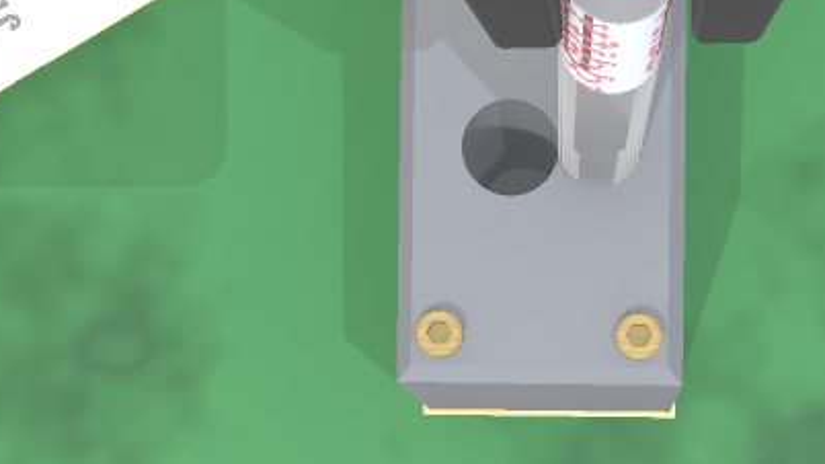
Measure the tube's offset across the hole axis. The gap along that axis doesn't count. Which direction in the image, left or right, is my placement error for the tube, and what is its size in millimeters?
Right, 10.7 mm

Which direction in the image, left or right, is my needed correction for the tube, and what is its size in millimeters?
Left, 10.7 mm

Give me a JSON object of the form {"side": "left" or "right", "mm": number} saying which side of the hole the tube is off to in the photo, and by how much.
{"side": "right", "mm": 10.7}

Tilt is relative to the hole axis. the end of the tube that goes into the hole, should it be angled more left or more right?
right

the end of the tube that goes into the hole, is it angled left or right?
left

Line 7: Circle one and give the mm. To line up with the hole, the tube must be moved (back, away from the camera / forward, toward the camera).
Back, away from the camera, 1.4 mm

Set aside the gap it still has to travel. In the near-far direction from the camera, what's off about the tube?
It's too near the camera.
